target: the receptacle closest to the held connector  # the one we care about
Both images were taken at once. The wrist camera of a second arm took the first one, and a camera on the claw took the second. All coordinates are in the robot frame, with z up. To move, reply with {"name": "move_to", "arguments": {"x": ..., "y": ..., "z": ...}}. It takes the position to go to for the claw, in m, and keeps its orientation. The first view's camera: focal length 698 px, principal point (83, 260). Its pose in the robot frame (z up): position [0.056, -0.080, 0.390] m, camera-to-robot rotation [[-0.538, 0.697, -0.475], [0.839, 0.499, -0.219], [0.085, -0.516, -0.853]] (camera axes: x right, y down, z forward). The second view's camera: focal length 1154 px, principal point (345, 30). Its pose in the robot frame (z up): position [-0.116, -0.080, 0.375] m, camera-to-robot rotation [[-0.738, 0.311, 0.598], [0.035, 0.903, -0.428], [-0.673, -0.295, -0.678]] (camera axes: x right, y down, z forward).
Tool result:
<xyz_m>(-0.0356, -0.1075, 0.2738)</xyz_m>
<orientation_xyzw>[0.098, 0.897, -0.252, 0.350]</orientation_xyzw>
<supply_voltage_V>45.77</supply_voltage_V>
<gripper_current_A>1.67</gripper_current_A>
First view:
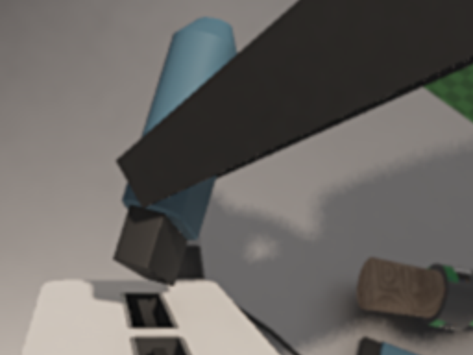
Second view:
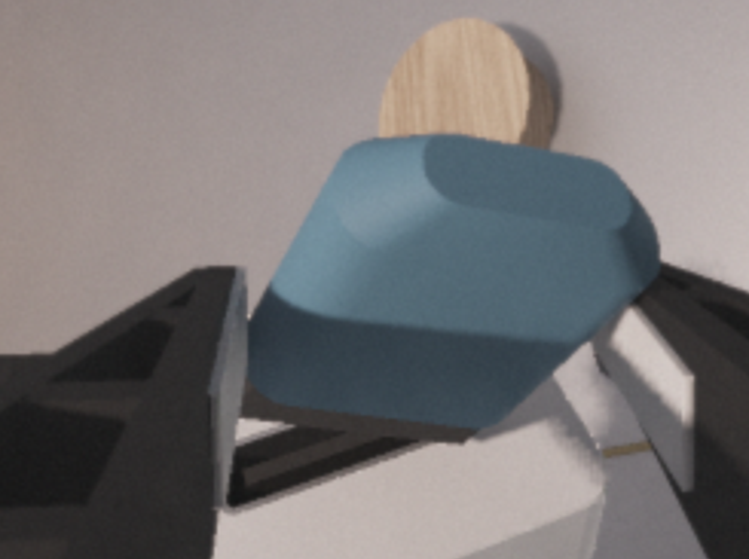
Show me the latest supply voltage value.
45.77 V
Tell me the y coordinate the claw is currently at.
-0.1075 m
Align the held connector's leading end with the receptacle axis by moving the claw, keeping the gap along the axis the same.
{"name": "move_to", "arguments": {"x": -0.0344, "y": -0.1068, "z": 0.2753}}
